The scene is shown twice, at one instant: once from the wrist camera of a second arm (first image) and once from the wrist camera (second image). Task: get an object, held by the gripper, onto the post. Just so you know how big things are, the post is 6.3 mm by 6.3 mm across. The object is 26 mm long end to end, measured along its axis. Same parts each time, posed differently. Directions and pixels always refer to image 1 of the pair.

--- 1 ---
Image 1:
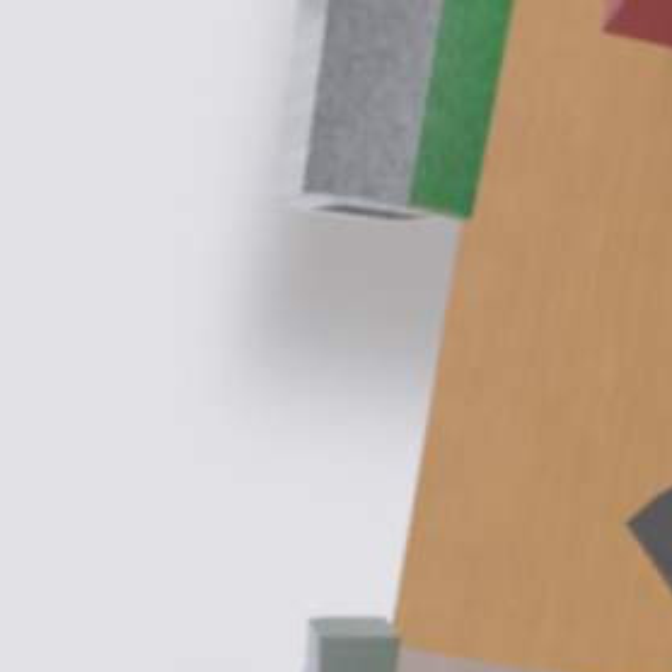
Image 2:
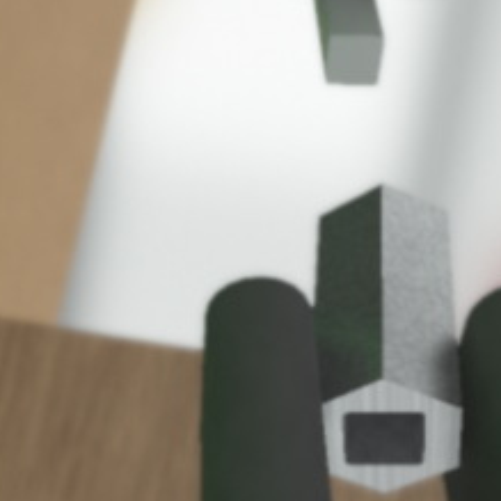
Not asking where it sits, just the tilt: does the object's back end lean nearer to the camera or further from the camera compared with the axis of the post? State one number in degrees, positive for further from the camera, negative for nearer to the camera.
1
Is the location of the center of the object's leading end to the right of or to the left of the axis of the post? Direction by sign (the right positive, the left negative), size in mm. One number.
-1
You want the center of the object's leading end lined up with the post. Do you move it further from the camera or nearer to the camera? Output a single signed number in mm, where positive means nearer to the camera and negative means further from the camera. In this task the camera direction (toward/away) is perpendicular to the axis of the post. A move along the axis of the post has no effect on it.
2
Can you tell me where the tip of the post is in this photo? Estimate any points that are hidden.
(352, 626)

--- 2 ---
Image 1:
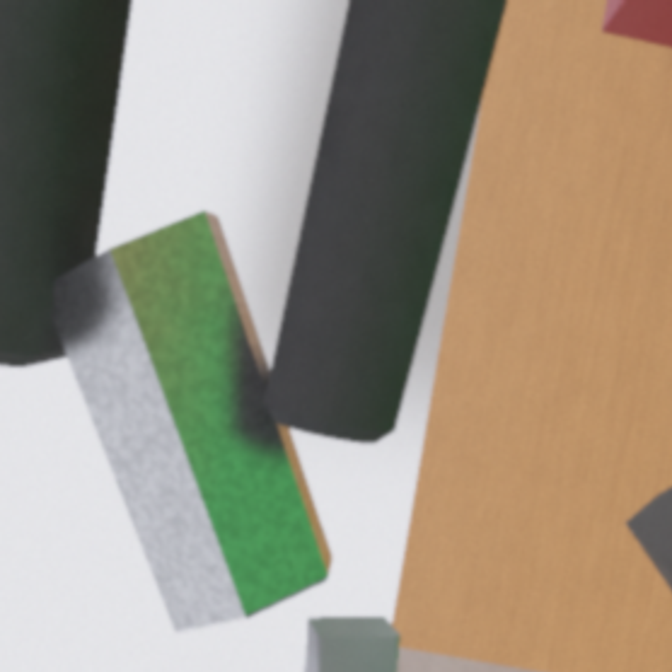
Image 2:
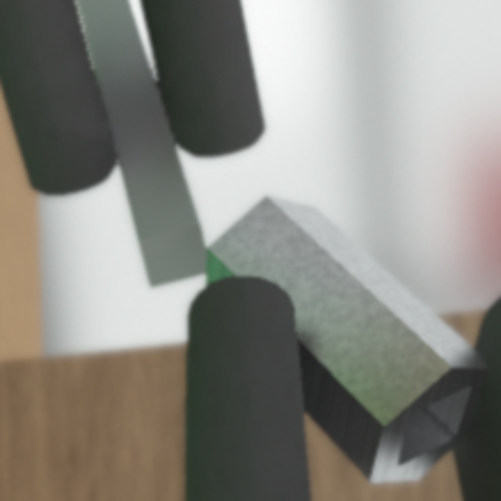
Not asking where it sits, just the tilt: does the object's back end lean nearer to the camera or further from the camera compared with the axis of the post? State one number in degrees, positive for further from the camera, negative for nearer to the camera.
1
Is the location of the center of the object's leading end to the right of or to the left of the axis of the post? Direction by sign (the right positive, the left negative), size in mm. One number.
-8
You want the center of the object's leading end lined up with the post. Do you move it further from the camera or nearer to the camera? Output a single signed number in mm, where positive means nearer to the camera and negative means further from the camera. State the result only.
-1
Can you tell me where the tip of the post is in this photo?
(352, 626)

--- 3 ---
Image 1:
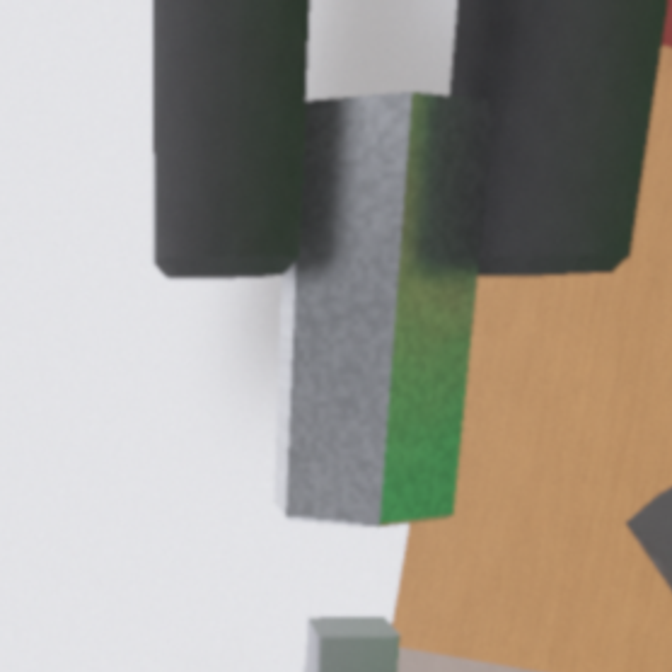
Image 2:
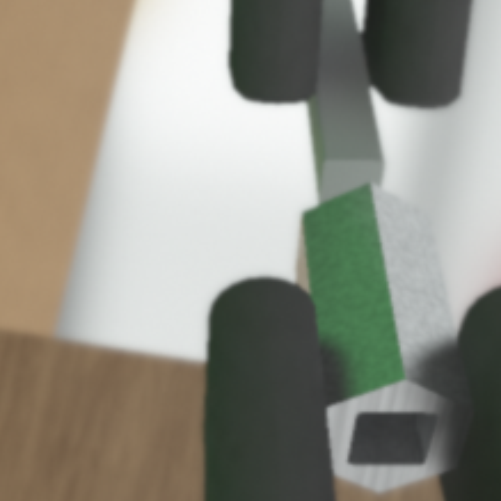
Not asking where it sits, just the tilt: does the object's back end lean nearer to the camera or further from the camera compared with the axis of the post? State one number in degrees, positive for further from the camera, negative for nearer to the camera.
0
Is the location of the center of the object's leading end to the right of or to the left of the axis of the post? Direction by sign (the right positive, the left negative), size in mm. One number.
0
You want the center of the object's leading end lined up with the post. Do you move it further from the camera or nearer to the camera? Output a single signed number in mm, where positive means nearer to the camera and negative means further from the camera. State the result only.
0
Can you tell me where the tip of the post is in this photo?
(352, 626)
